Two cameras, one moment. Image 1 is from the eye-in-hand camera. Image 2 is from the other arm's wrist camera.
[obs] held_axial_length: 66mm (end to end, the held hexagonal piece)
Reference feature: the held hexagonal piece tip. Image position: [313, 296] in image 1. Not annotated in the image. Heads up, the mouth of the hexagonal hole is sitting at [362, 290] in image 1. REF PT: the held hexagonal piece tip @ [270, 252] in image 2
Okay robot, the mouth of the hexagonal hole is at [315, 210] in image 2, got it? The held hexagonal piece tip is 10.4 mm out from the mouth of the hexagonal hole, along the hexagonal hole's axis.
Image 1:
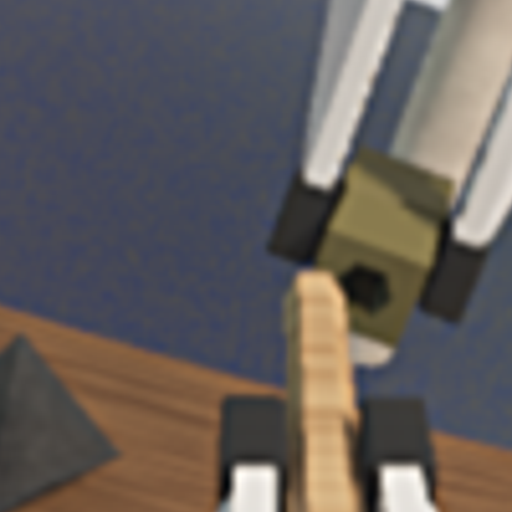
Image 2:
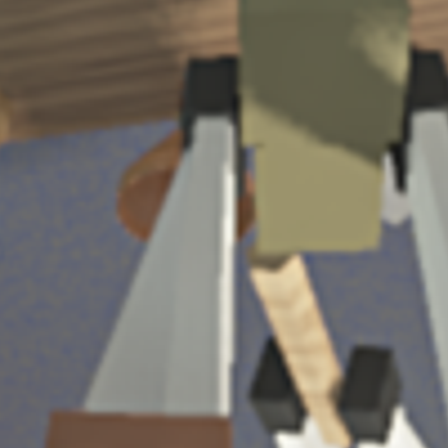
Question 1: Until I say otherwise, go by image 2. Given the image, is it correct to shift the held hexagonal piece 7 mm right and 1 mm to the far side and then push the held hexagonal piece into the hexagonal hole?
Not yet. Swing the held hexagonal piece's tail end 11.9° left, pivoting on its tip. Turn it 16.8° clockwise, as seen from its tail end. Then make that move, and guide it straight in.
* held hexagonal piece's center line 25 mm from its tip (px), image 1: [318, 372]
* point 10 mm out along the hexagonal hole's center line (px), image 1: [355, 313]
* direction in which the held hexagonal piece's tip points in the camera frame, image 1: [-0.05, -0.36, 0.93]
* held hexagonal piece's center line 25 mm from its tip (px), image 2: [300, 331]
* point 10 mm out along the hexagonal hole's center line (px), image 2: [315, 248]
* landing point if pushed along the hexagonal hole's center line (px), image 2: [269, 213]
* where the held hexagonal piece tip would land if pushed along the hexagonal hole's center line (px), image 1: [323, 274]

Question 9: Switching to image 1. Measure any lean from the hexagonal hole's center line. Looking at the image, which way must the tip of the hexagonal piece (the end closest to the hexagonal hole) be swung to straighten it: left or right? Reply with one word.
right

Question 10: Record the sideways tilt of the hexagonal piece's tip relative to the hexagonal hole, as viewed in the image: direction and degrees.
Left, 11.9°
